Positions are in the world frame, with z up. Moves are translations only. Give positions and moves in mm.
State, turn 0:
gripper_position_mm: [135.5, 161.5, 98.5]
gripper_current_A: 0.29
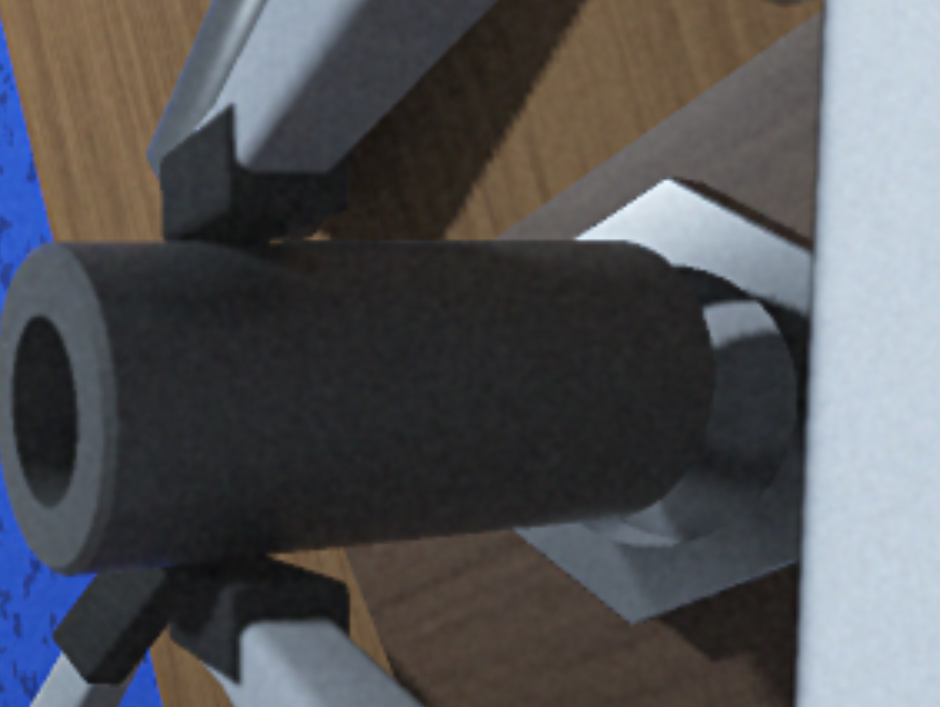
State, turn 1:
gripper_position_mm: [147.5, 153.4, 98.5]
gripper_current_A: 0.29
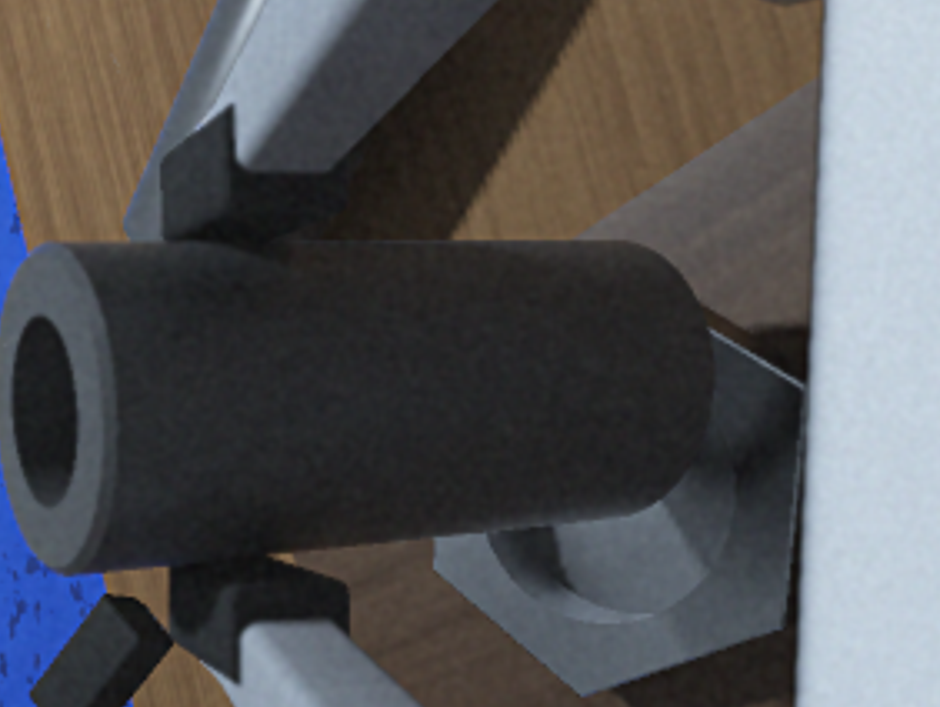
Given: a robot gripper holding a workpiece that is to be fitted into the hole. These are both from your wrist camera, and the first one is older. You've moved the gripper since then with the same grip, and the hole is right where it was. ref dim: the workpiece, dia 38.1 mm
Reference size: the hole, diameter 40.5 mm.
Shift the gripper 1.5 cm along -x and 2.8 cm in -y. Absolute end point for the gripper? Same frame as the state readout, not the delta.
[132.5, 125.4, 98.5]
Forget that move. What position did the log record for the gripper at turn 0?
[135.5, 161.5, 98.5]
